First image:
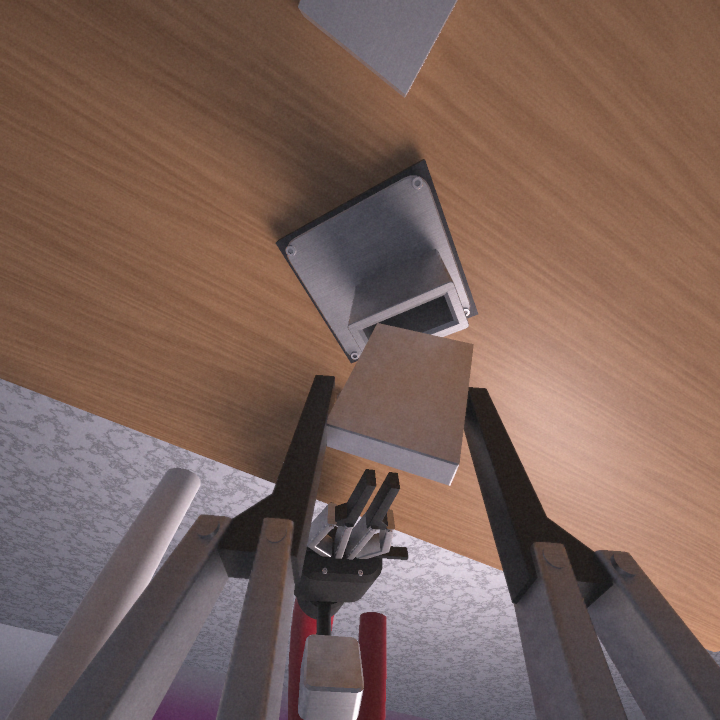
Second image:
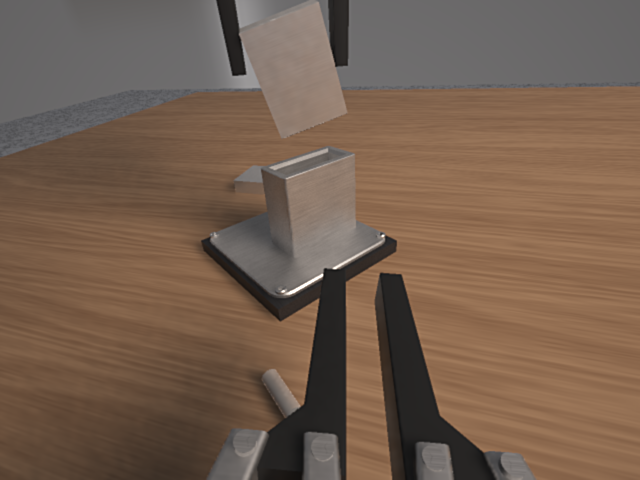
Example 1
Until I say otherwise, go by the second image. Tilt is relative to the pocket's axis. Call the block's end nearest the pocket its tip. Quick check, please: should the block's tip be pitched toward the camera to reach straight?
Yes
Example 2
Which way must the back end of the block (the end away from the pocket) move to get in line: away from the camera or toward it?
Away from the camera
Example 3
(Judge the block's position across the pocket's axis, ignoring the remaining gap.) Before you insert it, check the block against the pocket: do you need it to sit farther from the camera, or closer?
Closer
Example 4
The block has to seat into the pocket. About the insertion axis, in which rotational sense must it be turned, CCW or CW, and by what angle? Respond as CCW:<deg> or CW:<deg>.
CCW:30
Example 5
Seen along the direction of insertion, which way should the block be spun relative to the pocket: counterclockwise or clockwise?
It should be spun counterclockwise.
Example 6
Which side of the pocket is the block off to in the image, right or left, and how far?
Right, 4.3 mm
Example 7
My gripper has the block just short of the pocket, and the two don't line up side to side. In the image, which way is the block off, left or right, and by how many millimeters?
Right, 4.3 mm
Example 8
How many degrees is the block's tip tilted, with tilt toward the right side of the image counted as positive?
14°
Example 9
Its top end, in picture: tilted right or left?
left
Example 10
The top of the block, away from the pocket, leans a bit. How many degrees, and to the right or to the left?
14° to the left
